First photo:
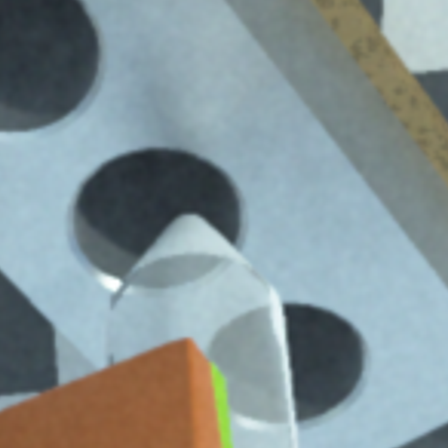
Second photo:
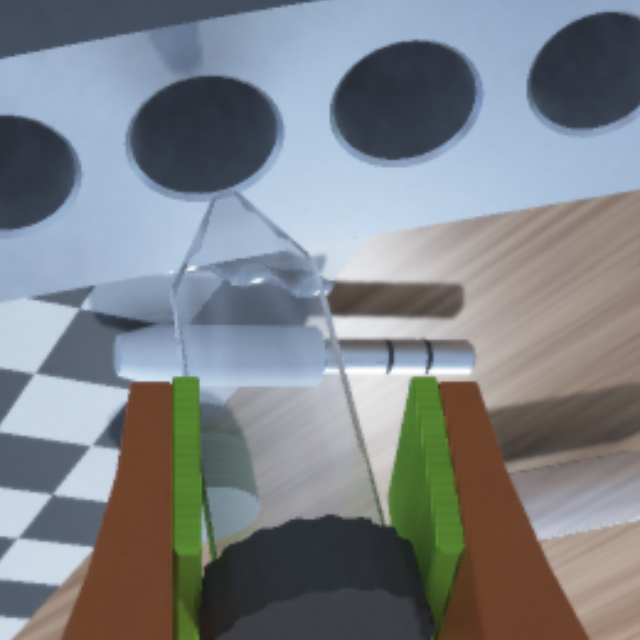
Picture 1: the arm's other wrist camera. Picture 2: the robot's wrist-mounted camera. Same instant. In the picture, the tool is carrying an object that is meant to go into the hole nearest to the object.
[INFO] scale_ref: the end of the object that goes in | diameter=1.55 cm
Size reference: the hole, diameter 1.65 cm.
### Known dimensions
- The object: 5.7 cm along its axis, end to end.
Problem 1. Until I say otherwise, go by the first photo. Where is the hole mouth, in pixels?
(156, 225)
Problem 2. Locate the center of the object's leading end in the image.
(188, 231)
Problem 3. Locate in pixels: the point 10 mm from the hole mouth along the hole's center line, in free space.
(157, 287)
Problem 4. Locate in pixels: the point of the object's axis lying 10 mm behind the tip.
(191, 297)
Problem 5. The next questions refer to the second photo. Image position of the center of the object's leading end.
(227, 203)
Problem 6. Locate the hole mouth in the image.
(205, 140)
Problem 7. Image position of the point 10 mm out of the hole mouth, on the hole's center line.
(217, 197)
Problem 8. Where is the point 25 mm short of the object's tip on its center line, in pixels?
(262, 369)
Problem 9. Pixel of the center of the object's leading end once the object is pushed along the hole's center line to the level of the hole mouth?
(220, 169)
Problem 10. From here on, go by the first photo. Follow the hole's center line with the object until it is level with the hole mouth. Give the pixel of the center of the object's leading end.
(187, 194)
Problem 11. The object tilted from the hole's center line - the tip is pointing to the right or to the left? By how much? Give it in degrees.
0.0°
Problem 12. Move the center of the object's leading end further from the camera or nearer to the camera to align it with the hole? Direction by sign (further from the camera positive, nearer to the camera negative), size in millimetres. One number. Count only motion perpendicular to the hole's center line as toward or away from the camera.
+3
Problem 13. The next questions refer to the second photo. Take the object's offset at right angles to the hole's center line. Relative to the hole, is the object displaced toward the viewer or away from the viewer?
Away from the viewer
